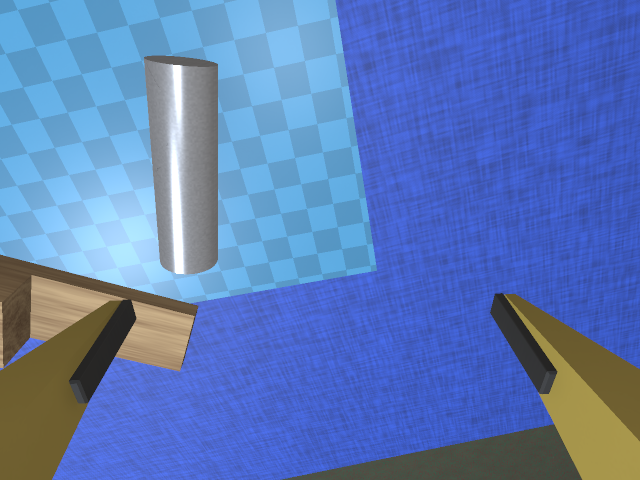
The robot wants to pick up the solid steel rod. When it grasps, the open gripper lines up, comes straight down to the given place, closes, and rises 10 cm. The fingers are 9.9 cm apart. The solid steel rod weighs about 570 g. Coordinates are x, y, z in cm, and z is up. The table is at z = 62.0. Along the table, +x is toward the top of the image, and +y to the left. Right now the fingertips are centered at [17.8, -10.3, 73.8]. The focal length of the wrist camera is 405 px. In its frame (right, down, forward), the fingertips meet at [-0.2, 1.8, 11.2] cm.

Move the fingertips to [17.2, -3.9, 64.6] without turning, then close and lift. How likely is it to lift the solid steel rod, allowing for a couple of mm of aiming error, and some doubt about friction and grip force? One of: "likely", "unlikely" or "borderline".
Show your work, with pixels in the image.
Open fingertips: [74, 198] and [281, 196]
Their height above the table: 2.6 cm
Way in: clear.
The fingers overlap it by 0.5 cm from their tips.
They meet a corner or a slope.
That's too steep for friction to hold.
Answer: unlikely

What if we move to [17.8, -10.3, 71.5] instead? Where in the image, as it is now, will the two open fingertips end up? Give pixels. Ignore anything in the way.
[161, 263] and [464, 259]

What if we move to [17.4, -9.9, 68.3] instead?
[177, 229] and [425, 225]
